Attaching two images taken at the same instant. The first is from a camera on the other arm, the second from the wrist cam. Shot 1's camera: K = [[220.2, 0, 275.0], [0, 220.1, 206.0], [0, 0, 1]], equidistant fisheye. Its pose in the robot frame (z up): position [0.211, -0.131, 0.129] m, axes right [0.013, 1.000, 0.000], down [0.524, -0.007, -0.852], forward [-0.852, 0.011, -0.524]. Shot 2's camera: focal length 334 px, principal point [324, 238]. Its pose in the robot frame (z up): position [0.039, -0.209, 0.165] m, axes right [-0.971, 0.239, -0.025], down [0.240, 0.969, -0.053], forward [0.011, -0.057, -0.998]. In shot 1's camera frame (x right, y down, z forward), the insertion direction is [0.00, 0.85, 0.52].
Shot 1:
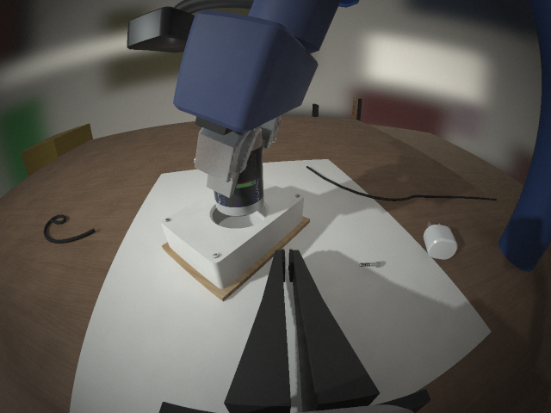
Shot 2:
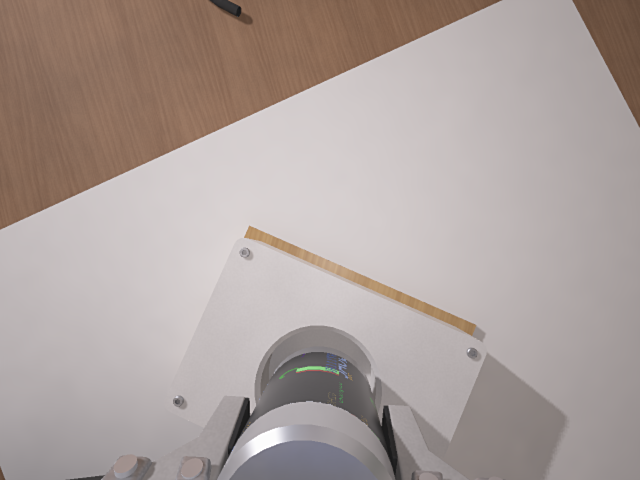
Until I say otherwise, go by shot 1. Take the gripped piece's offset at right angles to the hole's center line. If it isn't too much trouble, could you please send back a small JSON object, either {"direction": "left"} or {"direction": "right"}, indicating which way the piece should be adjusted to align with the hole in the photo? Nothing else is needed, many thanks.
{"direction": "left"}
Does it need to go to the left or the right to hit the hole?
left
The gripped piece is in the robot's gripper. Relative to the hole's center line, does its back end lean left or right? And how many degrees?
0°
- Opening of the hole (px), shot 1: [239, 210]
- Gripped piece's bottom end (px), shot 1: [240, 204]
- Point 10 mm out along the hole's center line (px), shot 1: [238, 199]
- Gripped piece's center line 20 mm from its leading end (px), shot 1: [237, 182]
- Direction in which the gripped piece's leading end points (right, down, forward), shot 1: [0.00, 0.85, 0.53]
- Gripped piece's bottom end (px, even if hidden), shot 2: [319, 397]
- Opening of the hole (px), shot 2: [317, 389]
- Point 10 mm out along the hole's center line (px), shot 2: [316, 400]
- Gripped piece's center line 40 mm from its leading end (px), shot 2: [311, 463]
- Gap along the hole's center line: 5.3 mm
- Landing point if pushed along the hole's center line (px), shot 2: [319, 392]
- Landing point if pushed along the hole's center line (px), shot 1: [240, 209]
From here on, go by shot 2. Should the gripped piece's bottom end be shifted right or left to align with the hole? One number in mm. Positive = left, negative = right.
0.9
